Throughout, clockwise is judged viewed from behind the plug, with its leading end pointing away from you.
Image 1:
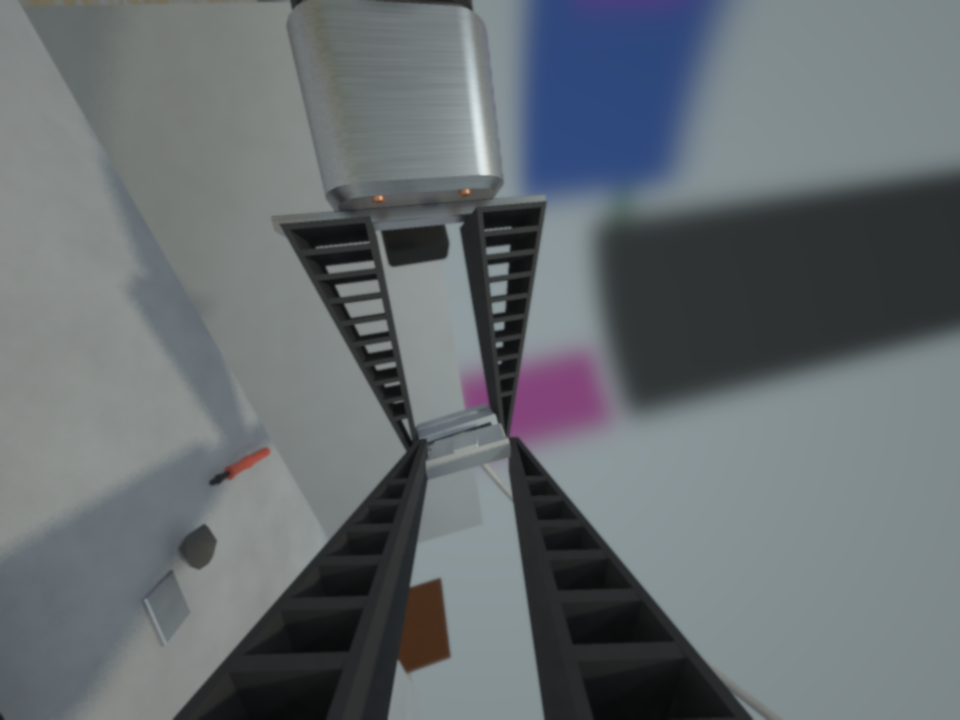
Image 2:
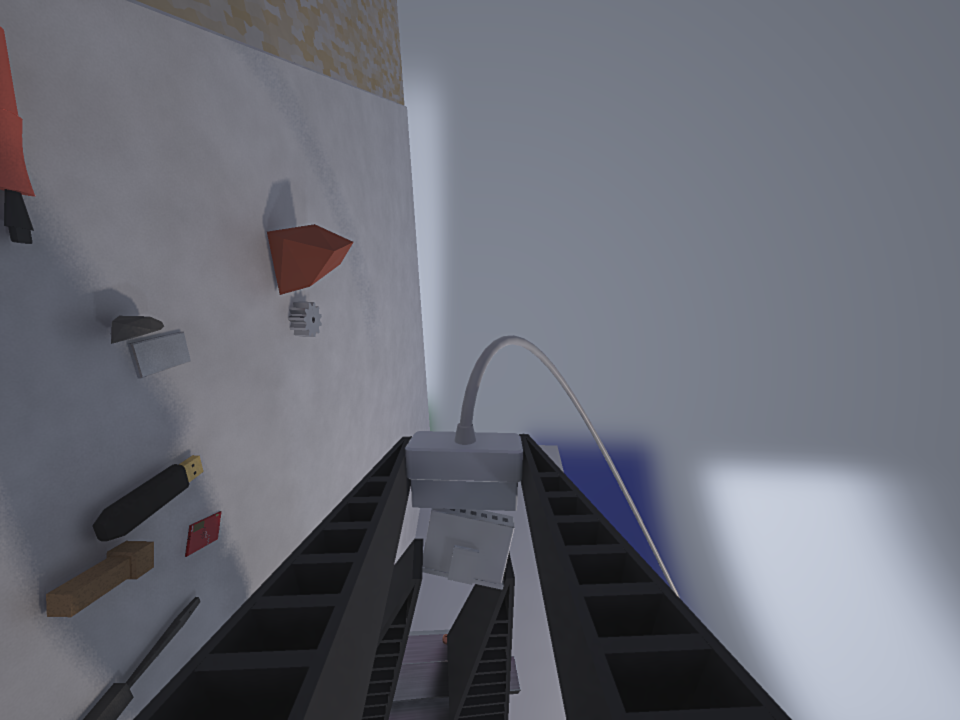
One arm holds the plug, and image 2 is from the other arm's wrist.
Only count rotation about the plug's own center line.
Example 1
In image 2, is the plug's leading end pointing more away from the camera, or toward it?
Toward
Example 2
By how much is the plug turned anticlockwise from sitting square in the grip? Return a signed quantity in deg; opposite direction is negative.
+14.7
